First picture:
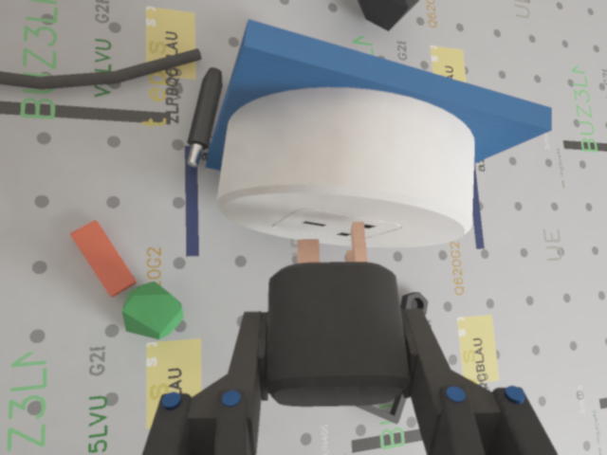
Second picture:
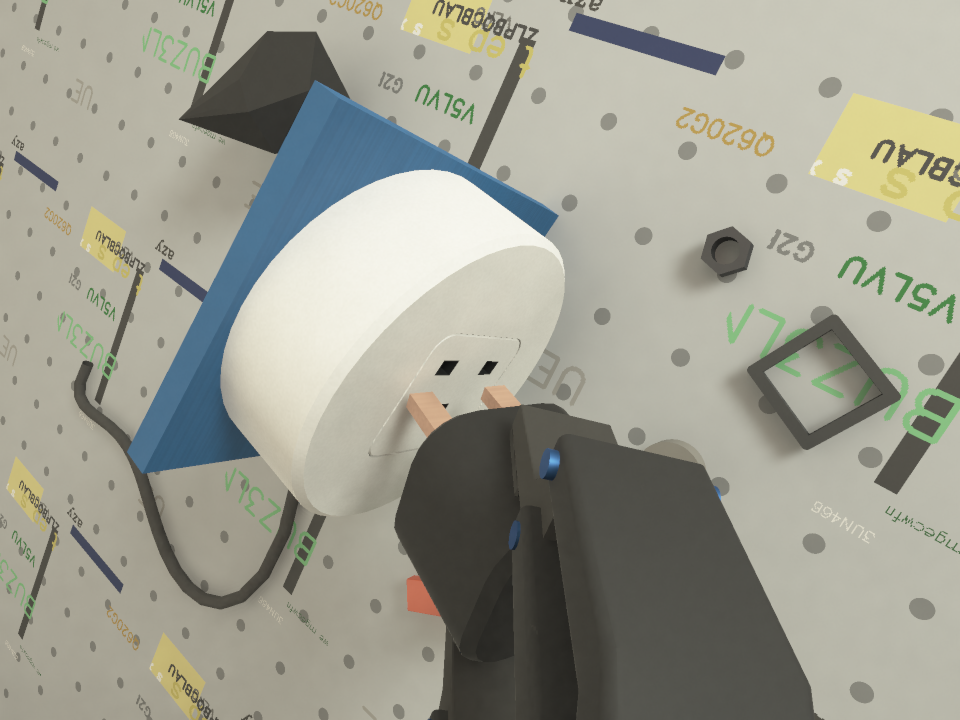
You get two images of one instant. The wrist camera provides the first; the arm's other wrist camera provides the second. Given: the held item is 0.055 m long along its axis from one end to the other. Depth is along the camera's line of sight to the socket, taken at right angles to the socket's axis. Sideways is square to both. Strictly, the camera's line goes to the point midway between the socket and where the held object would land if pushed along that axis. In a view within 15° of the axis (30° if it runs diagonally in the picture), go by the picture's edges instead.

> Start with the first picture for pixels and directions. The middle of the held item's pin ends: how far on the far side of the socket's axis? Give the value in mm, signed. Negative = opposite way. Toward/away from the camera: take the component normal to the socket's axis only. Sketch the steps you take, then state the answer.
The first picture: tip at (328, 240), socket at (332, 226)
The second picture: tip at (446, 423), socket at (450, 395)
Let g be the gap along the axis, d the offset away from the first picture's camera, and s the offset to the right in the first picture
s ≈ -1.1 mm
In the first picture it looks 5.2 mm out along the axis: 0.98 g + 0.2 d = 5.2
In the second picture it looks 5.9 mm across the axis (down is positive): -0.68 d - 0.73 s = 5.9
Solving: g = 6.8 mm, d = -7.5 mm
So: -7.5
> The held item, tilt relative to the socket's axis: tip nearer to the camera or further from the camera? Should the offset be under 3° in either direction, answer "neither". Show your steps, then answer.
If it were straight, the held item would be seen about 80° from end-on
It's seen about 62° from end-on
Its back end leans 80 - 62 = 18° nearer to the camera, so its tip points further from the camera
So: further
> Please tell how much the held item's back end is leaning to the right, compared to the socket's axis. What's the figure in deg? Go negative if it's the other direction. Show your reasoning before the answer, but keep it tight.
Tip at (328, 240)
50 mm back along its center line: (335, 381)
If it were straight, that would be at (314, 381)
The difference has a component of 19.8 px to the right
At about 3.02 px/mm, that's 19.8 / 3.02 = 6.6 mm
Its back end leans asin(6.6 / 50) = 8° that way, so its tip points to the left
So: 8
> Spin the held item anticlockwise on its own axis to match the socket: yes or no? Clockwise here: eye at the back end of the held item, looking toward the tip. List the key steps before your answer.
Across its tip, its midline runs from (297, 241) to (359, 240)
Matched to the socket, that would run from (298, 236) to (356, 244)
So it's rolled about 19° anticlockwise
So: no
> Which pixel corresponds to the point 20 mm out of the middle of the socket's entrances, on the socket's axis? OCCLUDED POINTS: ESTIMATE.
(327, 278)
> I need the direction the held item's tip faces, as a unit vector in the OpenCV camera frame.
[-0.02, -0.87, 0.49]
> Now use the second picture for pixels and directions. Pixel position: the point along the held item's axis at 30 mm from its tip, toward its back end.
(505, 504)
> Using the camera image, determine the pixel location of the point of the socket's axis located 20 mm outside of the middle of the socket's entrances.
(501, 443)
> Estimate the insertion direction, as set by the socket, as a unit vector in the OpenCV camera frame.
[-0.69, -0.61, 0.39]
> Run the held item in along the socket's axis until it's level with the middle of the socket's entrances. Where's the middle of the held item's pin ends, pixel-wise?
(429, 406)
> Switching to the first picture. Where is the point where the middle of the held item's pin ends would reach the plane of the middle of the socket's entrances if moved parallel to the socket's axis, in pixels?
(330, 222)
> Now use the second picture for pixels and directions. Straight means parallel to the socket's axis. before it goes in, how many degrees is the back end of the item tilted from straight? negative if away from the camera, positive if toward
+19°
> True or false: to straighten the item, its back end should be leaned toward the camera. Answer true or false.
false
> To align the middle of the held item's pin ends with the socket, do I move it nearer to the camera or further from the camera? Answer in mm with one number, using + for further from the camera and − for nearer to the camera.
4.6
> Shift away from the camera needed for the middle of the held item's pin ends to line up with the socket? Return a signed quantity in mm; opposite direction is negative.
4.6
